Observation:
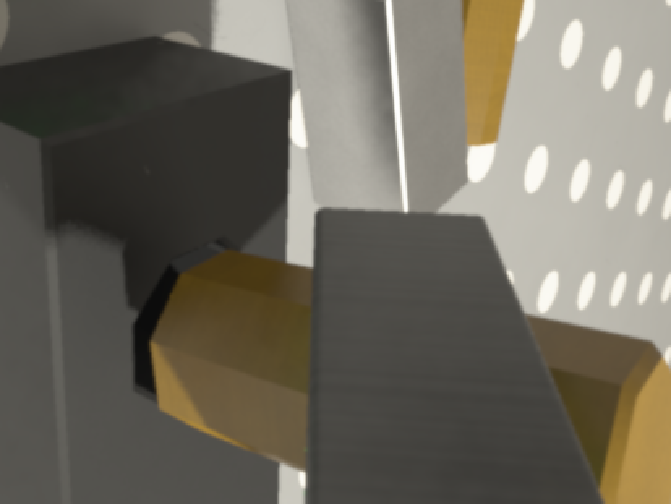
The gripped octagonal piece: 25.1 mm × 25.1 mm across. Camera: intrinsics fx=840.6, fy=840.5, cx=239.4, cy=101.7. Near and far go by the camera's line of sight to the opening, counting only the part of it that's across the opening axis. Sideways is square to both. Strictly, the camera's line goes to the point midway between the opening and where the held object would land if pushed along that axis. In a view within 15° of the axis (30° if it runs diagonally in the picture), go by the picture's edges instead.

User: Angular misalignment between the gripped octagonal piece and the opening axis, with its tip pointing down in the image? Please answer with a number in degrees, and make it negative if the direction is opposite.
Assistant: +9
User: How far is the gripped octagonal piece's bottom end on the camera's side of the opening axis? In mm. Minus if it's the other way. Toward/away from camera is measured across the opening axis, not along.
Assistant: +10.9
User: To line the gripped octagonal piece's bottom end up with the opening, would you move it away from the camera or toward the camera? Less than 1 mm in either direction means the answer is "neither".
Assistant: Away
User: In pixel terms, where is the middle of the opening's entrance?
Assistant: (198, 323)
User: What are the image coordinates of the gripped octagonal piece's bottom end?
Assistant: (208, 336)
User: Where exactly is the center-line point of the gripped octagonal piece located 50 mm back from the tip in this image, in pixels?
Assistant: (528, 436)
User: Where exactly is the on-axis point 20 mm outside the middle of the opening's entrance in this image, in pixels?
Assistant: (287, 373)
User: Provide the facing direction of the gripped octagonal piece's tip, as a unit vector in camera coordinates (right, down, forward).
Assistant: [-0.76, -0.05, 0.65]
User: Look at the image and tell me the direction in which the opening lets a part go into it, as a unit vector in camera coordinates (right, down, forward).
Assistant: [-0.72, -0.21, 0.66]
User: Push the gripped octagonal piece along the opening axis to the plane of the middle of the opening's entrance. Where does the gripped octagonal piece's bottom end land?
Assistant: (159, 308)
